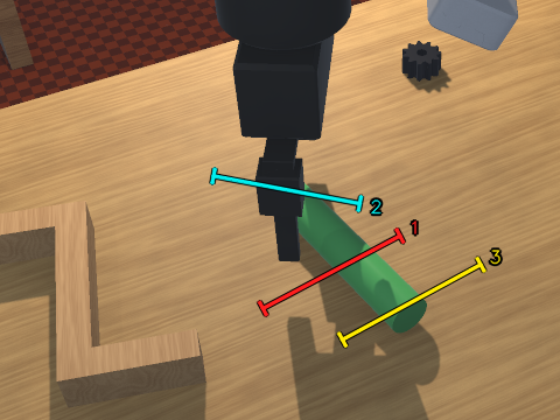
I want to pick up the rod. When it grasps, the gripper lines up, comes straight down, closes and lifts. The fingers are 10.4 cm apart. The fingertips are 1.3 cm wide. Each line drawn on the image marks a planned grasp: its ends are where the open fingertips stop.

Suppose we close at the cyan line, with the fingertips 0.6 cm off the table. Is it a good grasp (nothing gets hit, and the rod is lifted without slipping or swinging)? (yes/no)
no
